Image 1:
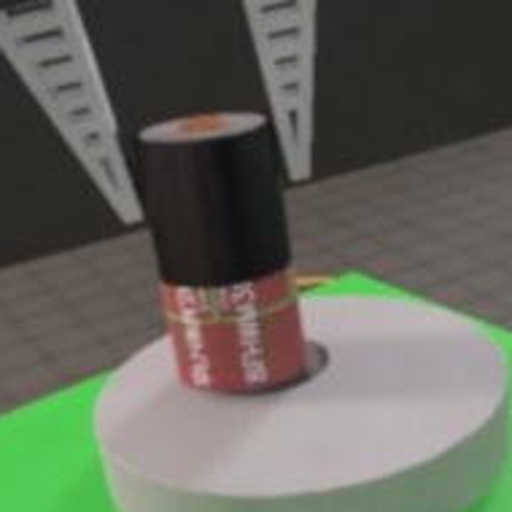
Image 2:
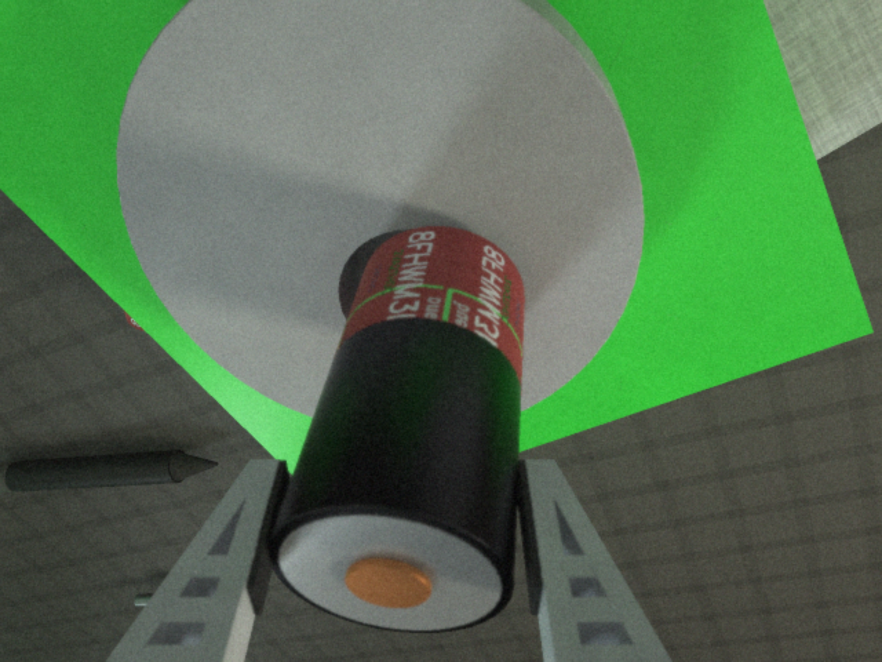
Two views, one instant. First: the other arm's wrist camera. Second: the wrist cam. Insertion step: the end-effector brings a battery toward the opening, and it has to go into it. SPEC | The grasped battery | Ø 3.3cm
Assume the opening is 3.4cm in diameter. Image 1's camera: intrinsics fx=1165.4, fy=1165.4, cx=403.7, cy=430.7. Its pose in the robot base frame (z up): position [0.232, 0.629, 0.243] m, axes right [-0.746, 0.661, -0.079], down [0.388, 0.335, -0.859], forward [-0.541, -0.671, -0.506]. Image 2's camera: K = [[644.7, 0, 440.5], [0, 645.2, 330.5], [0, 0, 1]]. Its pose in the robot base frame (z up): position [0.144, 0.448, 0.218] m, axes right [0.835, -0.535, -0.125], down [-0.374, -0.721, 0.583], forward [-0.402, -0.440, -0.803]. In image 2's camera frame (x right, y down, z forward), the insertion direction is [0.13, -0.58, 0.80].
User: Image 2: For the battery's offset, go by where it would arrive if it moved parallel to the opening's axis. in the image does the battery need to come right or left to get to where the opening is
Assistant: left
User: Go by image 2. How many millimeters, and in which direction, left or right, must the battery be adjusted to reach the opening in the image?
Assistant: 5 mm, left
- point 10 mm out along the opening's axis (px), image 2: [410, 330]
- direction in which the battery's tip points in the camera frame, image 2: [0.12, -0.66, 0.74]
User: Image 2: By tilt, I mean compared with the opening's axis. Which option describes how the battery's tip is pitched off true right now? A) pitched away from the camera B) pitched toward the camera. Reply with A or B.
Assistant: B
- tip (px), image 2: [442, 294]
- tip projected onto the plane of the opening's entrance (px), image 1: [244, 372]
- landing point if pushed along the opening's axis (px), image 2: [443, 290]
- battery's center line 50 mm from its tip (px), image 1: [210, 173]
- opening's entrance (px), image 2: [418, 302]
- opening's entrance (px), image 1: [264, 364]
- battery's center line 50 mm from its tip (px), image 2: [402, 507]
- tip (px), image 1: [243, 367]
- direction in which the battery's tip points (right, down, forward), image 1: [0.10, 0.90, 0.42]
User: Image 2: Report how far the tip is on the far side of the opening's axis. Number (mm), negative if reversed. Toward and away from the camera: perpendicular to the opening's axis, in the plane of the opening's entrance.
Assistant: -5
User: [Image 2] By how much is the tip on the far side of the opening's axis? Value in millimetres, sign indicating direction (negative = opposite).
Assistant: -5
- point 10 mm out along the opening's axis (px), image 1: [259, 329]
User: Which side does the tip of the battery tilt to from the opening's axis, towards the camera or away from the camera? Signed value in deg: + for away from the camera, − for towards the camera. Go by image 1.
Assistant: -6
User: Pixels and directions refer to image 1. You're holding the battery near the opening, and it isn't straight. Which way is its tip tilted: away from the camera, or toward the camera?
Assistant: toward
